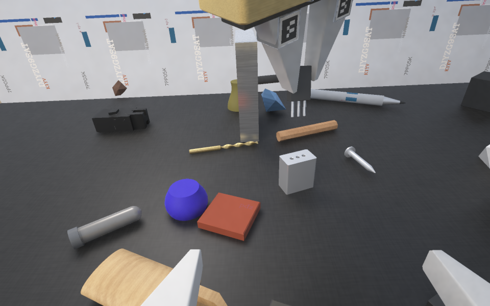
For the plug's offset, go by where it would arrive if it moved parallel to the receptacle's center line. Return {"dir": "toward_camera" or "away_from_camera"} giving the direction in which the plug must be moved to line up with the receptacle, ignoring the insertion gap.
{"dir": "toward_camera"}

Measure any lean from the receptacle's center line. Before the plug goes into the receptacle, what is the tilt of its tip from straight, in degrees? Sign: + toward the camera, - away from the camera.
+15°

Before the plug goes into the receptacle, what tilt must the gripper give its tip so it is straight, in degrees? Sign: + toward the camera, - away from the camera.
-15°

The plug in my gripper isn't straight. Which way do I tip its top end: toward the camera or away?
Toward the camera.

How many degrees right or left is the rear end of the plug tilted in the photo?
3° left.

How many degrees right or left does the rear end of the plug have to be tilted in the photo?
3° right.

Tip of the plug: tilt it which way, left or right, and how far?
3° to the left

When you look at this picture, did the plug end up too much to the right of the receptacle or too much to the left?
left

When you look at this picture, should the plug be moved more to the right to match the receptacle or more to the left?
right

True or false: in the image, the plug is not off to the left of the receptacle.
False
